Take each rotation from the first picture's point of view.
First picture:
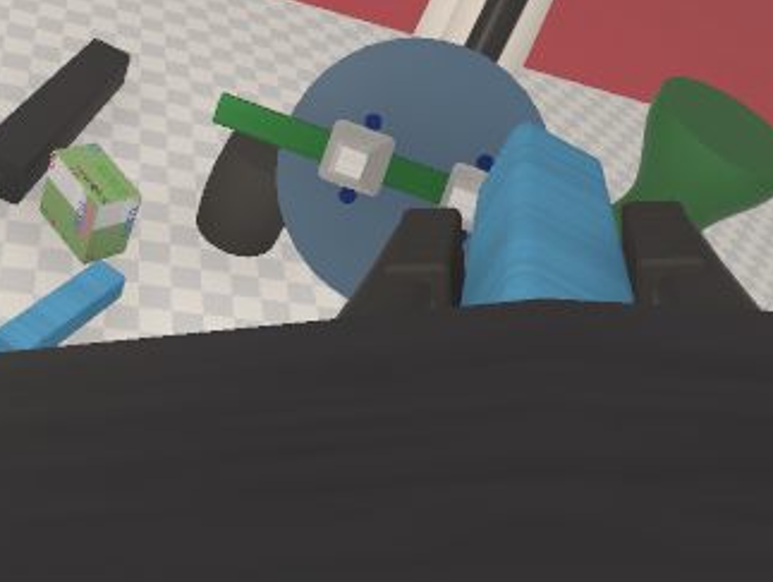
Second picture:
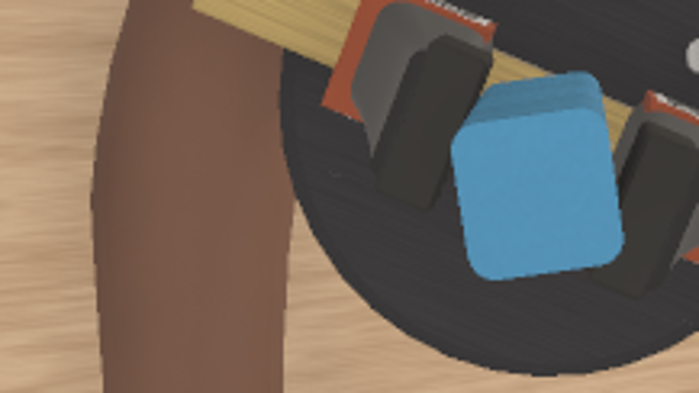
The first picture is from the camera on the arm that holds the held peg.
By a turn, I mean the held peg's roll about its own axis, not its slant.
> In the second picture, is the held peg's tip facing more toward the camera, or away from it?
toward
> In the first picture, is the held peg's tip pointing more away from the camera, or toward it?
away
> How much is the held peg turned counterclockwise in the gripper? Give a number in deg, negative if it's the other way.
-31
